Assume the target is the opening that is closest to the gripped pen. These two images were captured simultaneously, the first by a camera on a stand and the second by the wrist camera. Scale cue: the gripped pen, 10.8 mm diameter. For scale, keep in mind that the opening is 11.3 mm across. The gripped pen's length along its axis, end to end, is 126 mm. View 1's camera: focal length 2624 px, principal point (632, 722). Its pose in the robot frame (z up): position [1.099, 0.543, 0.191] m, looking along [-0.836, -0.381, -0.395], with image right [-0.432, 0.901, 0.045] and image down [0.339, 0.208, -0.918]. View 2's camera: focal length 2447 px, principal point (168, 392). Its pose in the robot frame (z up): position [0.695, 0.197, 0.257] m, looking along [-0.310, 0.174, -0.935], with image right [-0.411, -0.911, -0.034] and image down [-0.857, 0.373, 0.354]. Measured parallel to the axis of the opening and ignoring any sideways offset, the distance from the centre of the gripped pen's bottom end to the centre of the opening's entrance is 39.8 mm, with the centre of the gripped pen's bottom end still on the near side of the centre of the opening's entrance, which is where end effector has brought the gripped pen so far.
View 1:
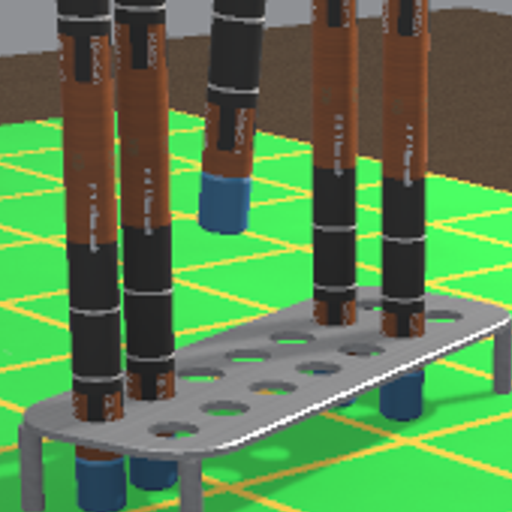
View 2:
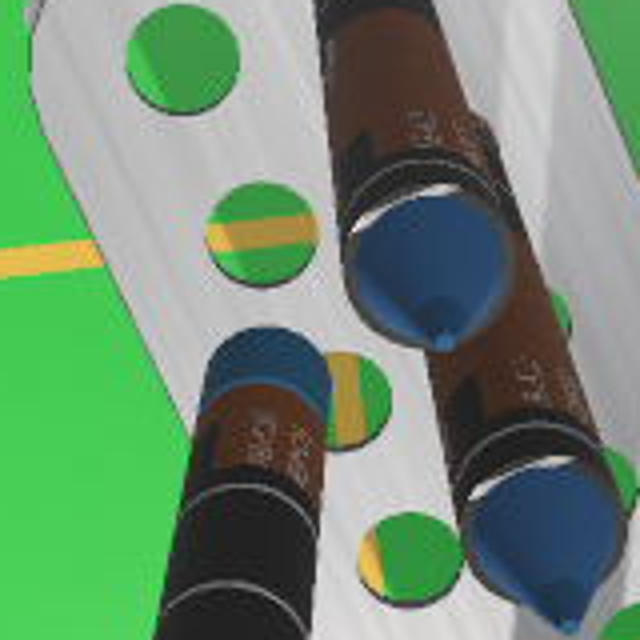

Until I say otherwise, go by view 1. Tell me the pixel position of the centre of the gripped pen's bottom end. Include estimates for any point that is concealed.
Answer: (222, 229)
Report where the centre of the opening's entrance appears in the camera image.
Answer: (224, 408)
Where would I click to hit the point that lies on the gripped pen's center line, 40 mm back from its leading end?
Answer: (236, 42)
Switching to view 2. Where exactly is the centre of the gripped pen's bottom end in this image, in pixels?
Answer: (268, 379)
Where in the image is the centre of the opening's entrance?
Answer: (262, 235)
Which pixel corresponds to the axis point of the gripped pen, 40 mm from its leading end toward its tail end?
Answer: (235, 612)
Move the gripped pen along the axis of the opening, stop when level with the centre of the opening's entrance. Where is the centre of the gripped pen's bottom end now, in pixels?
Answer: (266, 241)
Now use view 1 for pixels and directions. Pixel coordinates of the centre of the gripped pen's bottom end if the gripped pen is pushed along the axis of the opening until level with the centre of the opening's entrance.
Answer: (225, 407)
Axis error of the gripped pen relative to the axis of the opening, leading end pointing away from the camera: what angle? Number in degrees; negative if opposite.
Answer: 1
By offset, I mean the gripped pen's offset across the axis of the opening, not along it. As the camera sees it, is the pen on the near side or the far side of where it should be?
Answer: the far side
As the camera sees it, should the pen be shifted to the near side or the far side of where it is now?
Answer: the near side
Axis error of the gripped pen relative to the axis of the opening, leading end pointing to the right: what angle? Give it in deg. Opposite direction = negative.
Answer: -5
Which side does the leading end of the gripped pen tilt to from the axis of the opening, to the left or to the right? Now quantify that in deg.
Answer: left, 5 deg
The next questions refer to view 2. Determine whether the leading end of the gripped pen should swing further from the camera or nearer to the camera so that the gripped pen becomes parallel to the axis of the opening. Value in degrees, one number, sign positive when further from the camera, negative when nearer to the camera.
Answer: 4
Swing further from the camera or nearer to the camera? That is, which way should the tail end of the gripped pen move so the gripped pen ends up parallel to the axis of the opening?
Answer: nearer
